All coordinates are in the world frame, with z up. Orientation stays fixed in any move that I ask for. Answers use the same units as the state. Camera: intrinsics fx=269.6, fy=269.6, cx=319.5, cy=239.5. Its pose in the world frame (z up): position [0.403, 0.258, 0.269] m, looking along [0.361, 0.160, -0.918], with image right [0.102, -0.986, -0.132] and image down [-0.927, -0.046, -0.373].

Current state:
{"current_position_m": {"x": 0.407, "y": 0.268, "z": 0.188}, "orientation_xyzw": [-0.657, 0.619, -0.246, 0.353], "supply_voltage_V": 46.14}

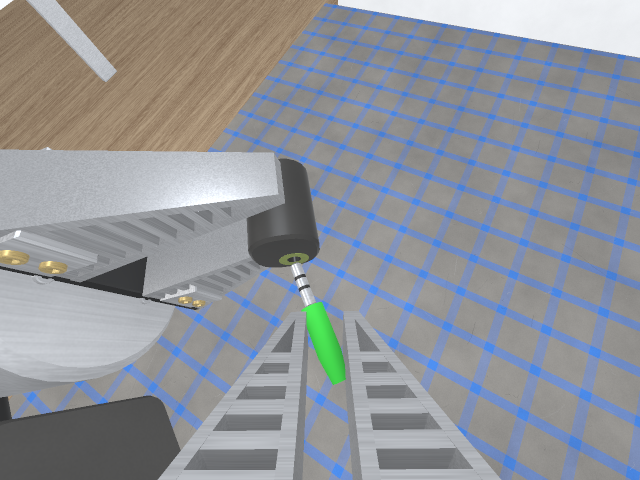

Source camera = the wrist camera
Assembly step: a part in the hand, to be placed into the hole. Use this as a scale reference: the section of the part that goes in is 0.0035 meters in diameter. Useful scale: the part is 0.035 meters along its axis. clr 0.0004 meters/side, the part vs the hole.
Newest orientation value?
[-0.657, 0.619, -0.246, 0.353]
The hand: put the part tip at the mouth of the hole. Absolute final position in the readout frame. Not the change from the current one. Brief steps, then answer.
Now at {"x": 0.407, "y": 0.268, "z": 0.188}
Move by {"x": 0.001, "y": 0.000, "z": 0.003}
x: 0.407 + 0.001 = 0.408
y: 0.268 + 0.000 = 0.268
z: 0.188 + 0.003 = 0.191
Answer: {"x": 0.408, "y": 0.268, "z": 0.191}
